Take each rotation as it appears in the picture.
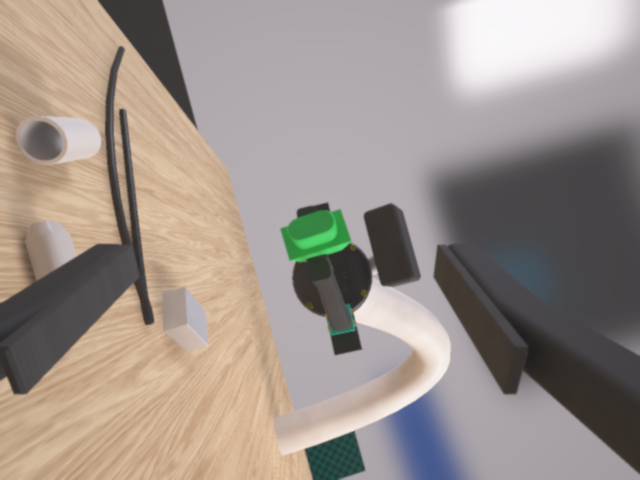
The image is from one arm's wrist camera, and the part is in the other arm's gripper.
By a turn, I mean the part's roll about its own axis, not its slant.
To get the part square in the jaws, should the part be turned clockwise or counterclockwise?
clockwise

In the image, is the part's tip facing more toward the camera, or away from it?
toward

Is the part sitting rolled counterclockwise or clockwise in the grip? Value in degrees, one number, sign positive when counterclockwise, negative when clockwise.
5
